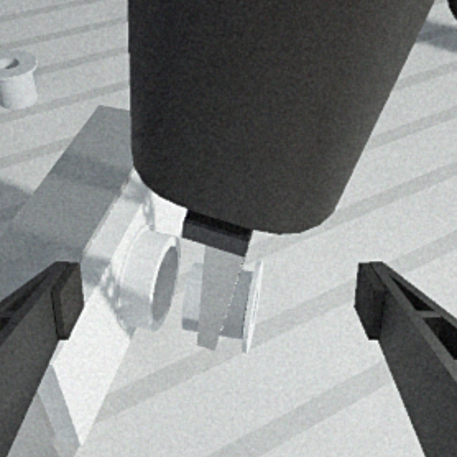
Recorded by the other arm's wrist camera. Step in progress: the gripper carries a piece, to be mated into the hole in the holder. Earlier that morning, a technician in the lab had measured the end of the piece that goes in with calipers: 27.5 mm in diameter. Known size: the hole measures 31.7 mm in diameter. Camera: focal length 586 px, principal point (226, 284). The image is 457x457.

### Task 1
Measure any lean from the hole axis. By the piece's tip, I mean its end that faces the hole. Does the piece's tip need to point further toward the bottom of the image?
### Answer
No
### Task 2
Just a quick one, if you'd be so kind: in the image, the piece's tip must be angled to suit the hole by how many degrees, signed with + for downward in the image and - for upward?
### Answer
-3°
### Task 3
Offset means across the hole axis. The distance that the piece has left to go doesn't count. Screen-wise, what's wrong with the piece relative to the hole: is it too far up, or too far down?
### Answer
It's too far down on the screen.
